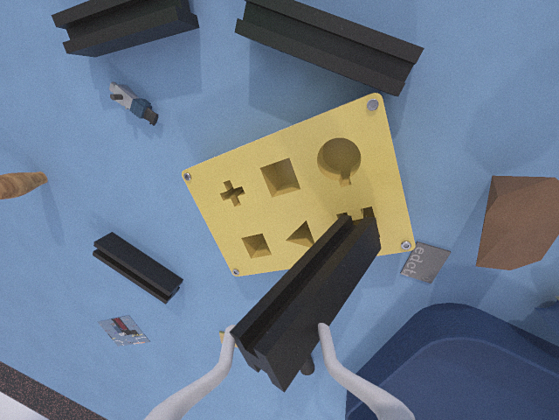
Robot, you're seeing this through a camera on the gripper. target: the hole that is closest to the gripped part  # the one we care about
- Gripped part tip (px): [361, 231]
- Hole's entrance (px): [358, 225]
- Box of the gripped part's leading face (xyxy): [342, 215, 380, 247]
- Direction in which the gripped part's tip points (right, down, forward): [0.63, -0.51, 0.59]
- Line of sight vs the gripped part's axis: 43°
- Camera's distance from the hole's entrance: 18.0 cm
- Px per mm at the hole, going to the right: 1.5
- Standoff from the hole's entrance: 6.7 mm
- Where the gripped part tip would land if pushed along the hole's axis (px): [361, 226]

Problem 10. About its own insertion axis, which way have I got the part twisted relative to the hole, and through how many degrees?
Clockwise, through 5 degrees.

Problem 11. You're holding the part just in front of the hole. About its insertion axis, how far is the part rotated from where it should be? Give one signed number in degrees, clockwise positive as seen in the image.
+5°

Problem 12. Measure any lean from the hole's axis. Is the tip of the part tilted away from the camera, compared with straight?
No

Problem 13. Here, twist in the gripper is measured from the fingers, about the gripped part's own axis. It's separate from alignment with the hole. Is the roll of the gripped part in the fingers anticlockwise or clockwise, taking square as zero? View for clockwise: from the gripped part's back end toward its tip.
Anticlockwise

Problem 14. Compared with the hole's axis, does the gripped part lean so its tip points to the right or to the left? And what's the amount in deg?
Right, 23°

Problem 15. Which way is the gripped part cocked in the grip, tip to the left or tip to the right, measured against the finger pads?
Right
